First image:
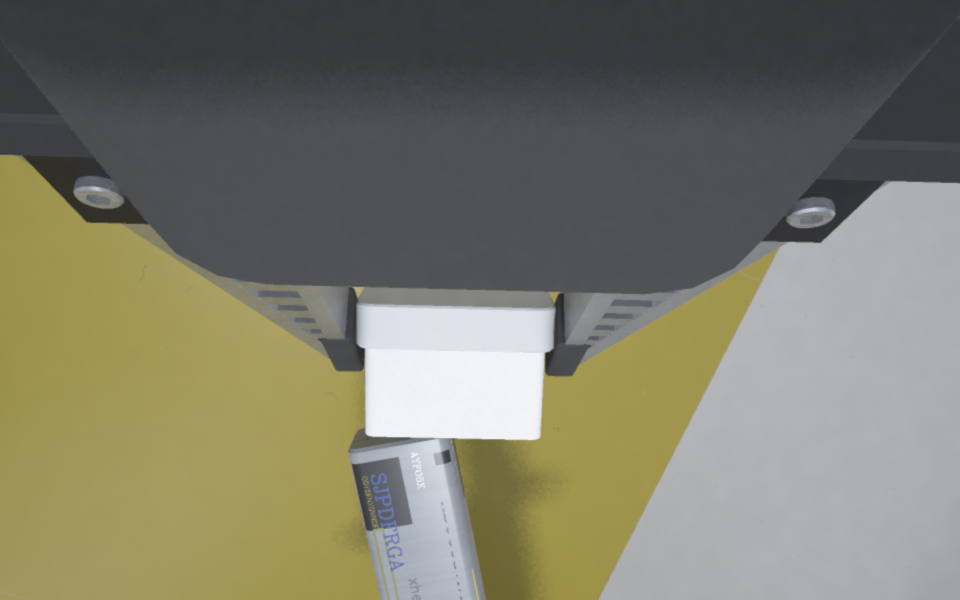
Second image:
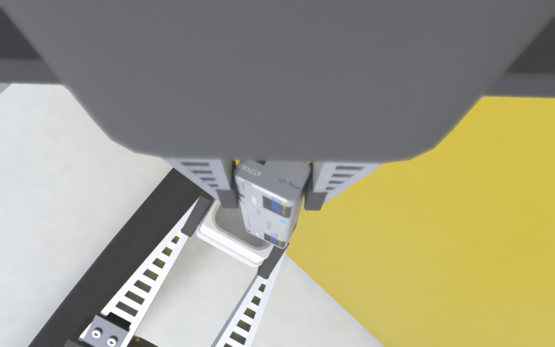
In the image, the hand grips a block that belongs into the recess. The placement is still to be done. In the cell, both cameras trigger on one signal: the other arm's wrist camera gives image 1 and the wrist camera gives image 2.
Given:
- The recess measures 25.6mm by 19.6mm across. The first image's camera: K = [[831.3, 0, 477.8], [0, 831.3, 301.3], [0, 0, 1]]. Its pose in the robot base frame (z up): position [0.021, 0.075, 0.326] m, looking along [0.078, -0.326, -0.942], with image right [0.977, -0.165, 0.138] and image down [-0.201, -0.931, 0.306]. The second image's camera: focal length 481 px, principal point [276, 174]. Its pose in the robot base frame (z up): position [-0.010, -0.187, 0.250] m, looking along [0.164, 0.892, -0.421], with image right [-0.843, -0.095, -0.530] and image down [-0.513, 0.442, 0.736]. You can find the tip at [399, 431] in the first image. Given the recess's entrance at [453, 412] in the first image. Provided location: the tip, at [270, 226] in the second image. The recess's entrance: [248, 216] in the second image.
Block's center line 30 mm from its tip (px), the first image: [429, 574]
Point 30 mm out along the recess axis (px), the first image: [449, 555]
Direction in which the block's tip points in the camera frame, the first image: [-0.18, -0.97, -0.18]
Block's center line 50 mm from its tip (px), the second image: [271, 192]
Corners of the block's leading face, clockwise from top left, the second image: [258, 205], [296, 223], [283, 248], [245, 229]
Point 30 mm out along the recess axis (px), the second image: [262, 201]
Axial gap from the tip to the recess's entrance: 4.1 mm
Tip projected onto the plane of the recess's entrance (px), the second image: [268, 228]
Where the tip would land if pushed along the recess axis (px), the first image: [399, 410]
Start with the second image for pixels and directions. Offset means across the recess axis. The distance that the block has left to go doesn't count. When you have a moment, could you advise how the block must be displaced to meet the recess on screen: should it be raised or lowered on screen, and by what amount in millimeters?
Raised, 4.6 mm
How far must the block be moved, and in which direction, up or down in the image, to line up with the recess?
4.6 mm up
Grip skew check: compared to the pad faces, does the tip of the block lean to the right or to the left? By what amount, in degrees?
0 deg
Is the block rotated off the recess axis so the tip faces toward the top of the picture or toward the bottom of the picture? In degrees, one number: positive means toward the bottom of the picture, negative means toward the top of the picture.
3
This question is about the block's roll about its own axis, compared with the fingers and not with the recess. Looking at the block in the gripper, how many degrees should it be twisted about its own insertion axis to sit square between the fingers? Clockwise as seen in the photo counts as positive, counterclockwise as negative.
-25°
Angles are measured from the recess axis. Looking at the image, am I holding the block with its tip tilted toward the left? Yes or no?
No
